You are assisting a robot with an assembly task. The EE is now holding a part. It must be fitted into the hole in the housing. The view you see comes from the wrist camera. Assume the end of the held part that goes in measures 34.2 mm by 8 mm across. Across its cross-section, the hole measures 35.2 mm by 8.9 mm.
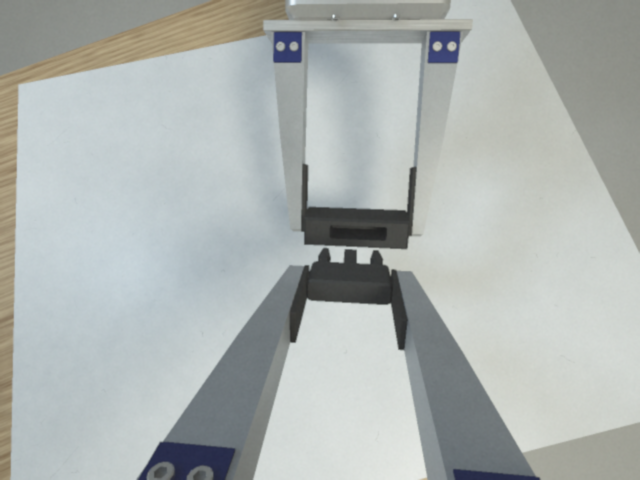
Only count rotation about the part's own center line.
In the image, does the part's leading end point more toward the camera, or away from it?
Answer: away
